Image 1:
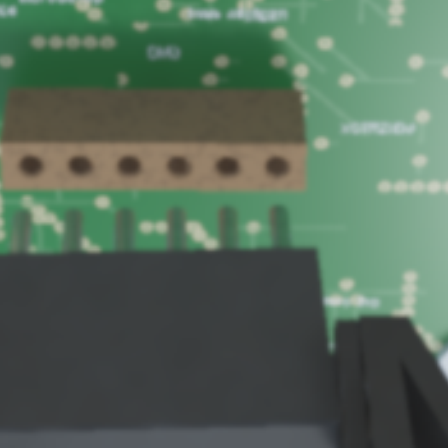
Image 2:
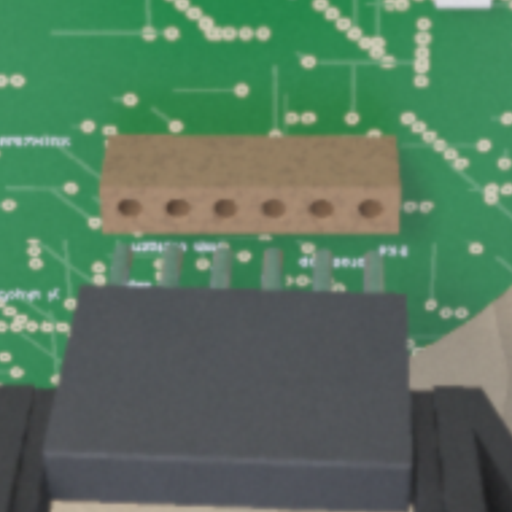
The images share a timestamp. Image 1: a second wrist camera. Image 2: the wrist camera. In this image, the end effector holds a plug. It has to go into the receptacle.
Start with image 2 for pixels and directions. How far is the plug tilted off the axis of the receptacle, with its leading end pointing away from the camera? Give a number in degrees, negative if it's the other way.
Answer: -1

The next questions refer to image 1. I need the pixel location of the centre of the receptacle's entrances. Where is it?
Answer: (153, 167)

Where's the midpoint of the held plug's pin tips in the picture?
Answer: (150, 214)

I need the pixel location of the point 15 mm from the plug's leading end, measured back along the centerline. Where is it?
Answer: (151, 322)

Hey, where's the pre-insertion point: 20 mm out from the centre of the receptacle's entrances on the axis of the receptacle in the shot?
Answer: (146, 305)

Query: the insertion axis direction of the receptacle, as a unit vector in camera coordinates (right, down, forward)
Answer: [0.01, -0.50, 0.87]

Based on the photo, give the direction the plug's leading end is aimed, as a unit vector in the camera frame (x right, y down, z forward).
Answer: [-0.02, -0.49, 0.87]

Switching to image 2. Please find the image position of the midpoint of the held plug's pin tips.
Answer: (248, 254)

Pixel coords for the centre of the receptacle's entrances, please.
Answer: (250, 210)

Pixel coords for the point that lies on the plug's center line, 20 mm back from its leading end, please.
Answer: (235, 398)

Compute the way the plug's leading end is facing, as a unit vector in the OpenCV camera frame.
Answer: [0.05, -0.50, 0.86]

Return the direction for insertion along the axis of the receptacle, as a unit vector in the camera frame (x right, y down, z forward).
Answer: [0.01, -0.50, 0.87]

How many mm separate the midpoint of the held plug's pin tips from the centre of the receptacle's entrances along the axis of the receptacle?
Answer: 7.3 mm

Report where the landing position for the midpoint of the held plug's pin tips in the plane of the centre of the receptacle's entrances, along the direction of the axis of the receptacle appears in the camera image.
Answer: (250, 209)

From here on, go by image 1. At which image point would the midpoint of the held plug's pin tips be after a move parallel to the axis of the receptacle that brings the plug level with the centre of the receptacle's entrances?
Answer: (153, 167)
